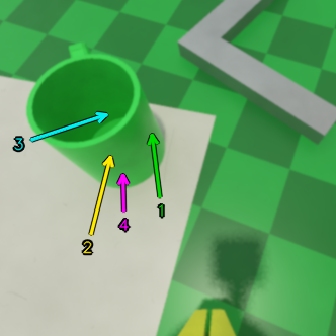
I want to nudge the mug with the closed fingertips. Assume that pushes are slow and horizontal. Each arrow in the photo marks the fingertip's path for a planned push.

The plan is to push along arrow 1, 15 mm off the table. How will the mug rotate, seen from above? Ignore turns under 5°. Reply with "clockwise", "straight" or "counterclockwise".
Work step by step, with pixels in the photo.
The push goes from (159, 196) to (152, 135).
In the photo, it goes mostly up.
The center of mass is at (109, 125). Projected to the push's height, it's at (118, 137).
The push's line passes right of the center of mass.
Pushing up, right of the center of mass, turns it counterclockwise.
Answer: counterclockwise
